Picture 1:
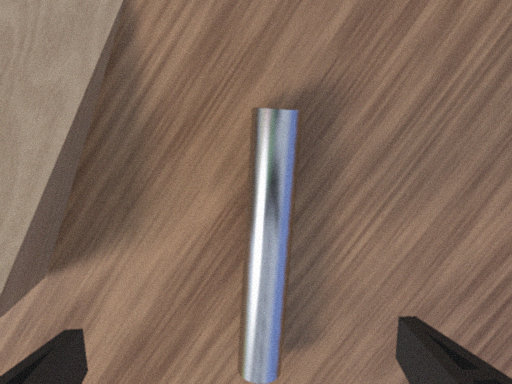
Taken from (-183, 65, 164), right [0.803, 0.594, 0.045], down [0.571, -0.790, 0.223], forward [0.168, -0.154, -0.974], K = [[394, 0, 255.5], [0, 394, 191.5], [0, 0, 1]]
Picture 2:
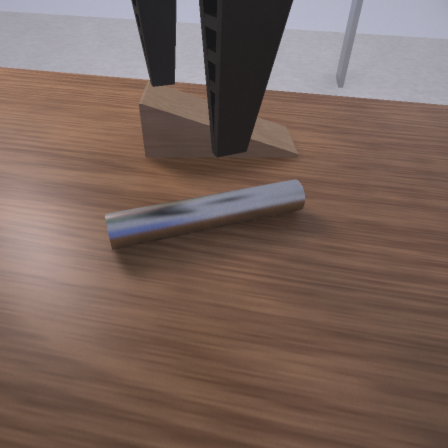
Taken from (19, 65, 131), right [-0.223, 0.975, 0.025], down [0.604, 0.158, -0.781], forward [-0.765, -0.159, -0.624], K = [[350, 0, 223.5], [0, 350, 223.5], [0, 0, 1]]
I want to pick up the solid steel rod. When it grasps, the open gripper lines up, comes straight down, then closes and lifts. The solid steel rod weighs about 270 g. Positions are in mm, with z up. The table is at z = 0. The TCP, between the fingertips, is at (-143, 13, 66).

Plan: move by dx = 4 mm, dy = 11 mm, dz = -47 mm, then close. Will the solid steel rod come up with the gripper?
No.
